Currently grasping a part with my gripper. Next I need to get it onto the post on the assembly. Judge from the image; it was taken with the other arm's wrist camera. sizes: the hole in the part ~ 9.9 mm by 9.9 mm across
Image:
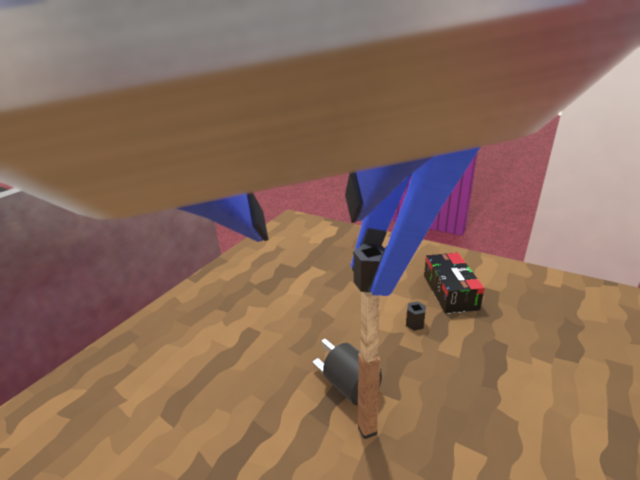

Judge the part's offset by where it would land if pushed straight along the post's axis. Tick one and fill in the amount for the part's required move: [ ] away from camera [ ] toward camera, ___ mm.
Away from camera, 1.7 mm
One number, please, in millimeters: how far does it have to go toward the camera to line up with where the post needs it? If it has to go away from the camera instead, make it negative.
-1.7 mm
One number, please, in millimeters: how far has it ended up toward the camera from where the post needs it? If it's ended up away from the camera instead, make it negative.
+1.7 mm
